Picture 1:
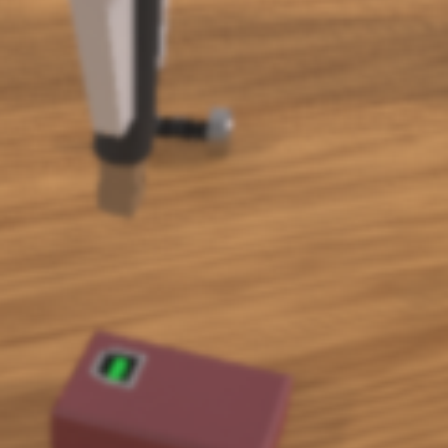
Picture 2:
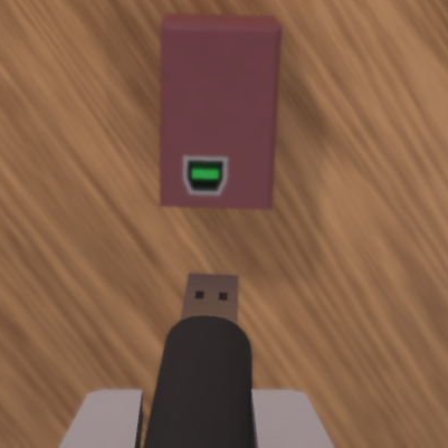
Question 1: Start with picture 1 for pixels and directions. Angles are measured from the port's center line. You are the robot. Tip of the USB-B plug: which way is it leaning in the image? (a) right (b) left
b

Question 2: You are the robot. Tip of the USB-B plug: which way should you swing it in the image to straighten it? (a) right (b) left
a

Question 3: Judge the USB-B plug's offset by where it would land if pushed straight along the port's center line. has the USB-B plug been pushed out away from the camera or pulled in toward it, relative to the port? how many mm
pulled in toward the camera, 2.1 mm

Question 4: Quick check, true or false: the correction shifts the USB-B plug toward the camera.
False

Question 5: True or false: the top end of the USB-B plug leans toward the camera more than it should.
False

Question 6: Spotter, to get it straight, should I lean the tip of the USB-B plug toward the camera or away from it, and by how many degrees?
Away from the camera, 3°
